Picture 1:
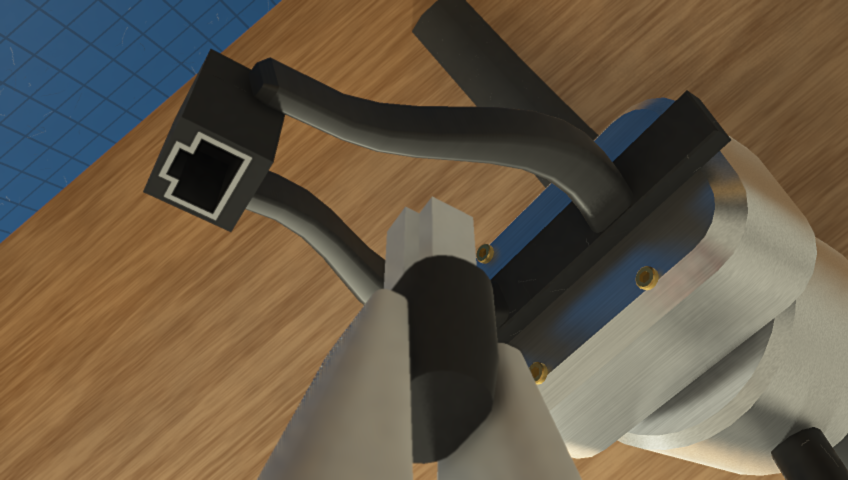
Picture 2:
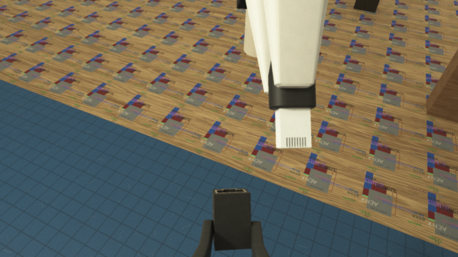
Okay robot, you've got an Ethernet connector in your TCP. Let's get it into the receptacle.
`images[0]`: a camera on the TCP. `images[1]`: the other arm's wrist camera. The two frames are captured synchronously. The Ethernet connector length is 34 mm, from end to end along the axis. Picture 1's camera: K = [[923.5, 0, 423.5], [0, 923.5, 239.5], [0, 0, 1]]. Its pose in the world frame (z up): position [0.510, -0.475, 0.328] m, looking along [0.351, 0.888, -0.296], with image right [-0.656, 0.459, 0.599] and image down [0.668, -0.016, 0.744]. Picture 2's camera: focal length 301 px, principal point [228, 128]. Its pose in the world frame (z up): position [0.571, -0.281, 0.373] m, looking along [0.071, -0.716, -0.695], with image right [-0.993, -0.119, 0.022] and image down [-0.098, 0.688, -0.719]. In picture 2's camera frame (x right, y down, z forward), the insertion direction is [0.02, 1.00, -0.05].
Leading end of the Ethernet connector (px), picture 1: [430, 235]
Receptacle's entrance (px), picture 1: [207, 177]
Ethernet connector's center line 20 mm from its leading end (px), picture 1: [431, 332]
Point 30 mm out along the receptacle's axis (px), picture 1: [165, 300]
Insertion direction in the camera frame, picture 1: [0.00, -0.60, 0.80]
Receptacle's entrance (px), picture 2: [230, 191]
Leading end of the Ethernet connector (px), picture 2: [293, 148]
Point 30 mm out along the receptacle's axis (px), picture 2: [229, 126]
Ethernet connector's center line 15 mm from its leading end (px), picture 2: [292, 108]
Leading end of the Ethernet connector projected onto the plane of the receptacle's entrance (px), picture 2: [294, 200]
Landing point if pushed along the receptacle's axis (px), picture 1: [429, 159]

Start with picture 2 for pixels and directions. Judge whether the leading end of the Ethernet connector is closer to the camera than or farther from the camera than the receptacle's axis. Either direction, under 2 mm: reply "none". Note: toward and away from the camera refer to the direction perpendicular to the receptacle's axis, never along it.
Closer

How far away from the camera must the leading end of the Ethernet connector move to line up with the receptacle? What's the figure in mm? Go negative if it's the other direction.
23.4

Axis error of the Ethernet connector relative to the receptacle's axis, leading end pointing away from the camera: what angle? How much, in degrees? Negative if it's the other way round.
0.0

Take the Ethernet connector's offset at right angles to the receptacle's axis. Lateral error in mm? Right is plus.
26.5 mm

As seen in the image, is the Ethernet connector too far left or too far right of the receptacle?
Too far right
